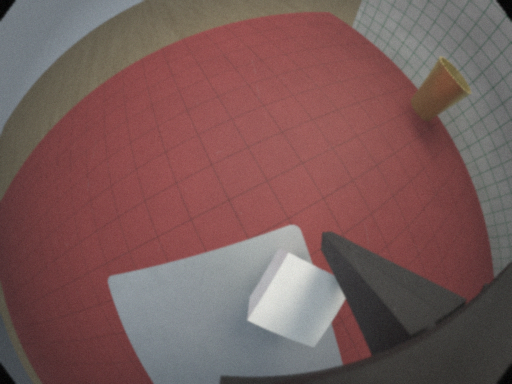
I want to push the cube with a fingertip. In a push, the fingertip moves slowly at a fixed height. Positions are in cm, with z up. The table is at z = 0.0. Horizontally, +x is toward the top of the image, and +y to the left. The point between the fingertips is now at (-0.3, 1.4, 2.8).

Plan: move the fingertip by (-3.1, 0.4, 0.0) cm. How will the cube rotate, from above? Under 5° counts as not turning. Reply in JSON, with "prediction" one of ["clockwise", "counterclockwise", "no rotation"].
{"prediction": "clockwise"}

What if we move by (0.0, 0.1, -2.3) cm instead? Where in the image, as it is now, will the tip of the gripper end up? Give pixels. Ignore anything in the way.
(315, 240)
